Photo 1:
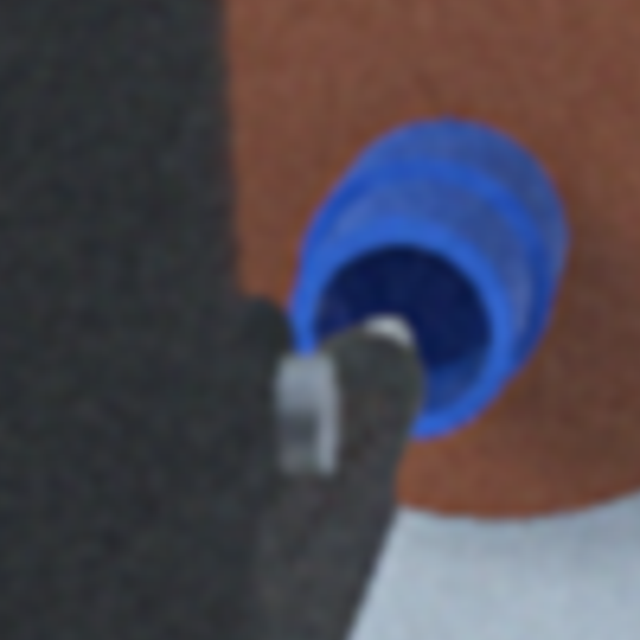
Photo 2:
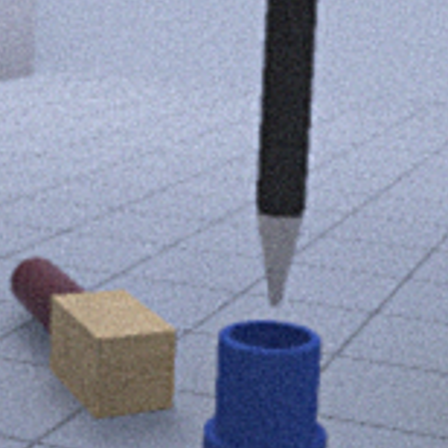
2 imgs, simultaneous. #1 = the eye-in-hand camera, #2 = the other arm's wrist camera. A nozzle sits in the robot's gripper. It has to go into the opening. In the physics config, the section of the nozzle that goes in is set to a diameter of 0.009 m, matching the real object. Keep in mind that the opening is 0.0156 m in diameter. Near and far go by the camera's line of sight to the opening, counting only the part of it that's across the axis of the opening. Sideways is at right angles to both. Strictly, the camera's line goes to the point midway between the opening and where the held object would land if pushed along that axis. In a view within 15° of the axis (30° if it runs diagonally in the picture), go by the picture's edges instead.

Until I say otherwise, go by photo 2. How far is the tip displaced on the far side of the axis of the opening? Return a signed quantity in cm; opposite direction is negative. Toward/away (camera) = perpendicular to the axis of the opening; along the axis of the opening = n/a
0.13

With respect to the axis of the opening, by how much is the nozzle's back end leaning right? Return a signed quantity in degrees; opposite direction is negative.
0
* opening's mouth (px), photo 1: [401, 331]
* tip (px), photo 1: [392, 329]
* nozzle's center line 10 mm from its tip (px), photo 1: [378, 358]
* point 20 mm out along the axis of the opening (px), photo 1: [372, 391]
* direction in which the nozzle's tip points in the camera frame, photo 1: [0.00, -0.30, 0.95]
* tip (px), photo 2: [275, 305]
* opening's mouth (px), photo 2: [269, 335]
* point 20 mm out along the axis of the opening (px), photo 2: [275, 231]
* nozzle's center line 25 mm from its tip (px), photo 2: [282, 175]
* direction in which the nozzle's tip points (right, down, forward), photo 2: [-0.05, 0.99, 0.14]
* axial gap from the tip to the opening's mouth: 0.54 cm
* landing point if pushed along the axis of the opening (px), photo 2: [273, 333]
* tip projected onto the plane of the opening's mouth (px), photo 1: [400, 314]
